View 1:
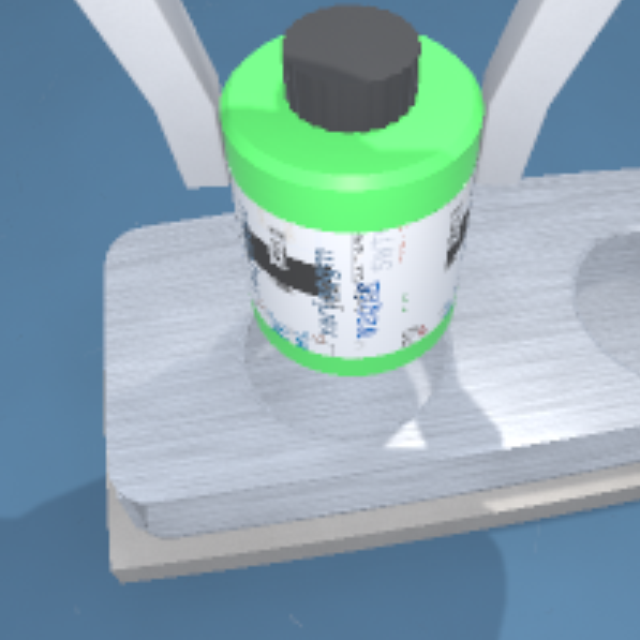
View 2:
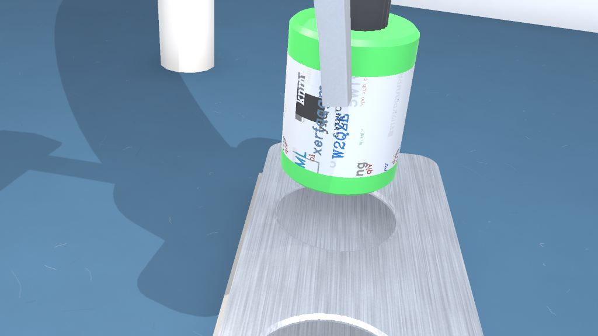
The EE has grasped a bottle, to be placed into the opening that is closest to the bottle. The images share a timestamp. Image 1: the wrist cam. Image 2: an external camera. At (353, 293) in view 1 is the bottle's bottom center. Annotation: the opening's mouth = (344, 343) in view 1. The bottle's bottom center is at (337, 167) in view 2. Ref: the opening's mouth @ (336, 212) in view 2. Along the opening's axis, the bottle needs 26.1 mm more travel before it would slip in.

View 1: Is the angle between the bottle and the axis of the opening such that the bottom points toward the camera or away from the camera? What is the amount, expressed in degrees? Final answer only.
0°
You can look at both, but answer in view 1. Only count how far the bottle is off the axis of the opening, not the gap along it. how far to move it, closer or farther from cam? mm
farther, 1.8 mm
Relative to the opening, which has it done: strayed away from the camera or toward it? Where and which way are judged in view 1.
toward
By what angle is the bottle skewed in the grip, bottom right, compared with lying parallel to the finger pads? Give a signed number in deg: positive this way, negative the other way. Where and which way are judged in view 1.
0
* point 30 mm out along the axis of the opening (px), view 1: (343, 279)
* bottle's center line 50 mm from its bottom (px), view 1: (352, 153)
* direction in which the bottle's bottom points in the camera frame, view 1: [0.02, 0.51, 0.86]
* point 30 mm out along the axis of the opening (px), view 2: (343, 158)
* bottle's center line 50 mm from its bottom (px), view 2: (350, 63)
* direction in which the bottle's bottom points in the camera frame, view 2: [-0.07, 0.87, 0.49]
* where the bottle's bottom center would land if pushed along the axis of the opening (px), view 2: (332, 214)
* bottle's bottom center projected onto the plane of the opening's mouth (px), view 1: (353, 348)
